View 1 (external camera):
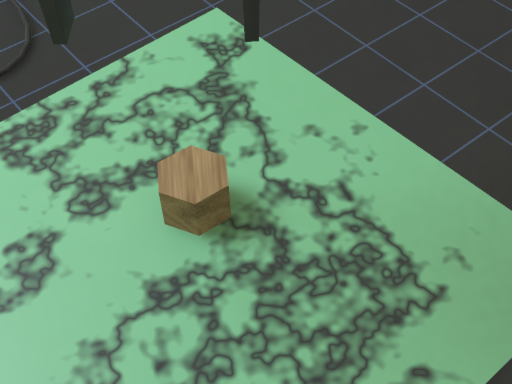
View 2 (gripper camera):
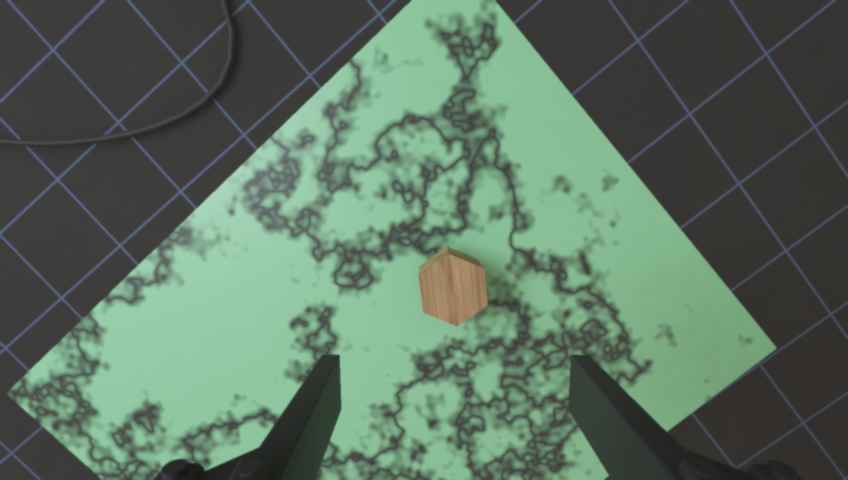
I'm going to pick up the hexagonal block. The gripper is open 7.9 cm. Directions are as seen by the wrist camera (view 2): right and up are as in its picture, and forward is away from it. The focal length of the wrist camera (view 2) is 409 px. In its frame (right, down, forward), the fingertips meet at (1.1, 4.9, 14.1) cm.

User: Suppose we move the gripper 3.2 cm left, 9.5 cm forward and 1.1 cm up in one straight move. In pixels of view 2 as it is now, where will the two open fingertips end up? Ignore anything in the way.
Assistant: (319, 305) and (456, 306)

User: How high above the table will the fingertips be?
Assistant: 3.6 cm

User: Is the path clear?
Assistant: Yes.

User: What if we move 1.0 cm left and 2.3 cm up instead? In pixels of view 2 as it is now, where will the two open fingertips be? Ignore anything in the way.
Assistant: (312, 315) and (540, 315)

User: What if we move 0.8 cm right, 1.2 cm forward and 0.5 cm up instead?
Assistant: (369, 357) and (580, 357)

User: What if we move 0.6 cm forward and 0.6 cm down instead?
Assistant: (344, 392) and (563, 393)

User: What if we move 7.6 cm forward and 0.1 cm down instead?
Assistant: (369, 334) and (518, 334)

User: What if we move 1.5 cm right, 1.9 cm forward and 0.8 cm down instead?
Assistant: (387, 385) and (589, 385)

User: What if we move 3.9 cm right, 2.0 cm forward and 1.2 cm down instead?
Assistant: (450, 394) and (651, 394)

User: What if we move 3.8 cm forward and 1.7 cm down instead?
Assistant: (358, 392) and (538, 392)
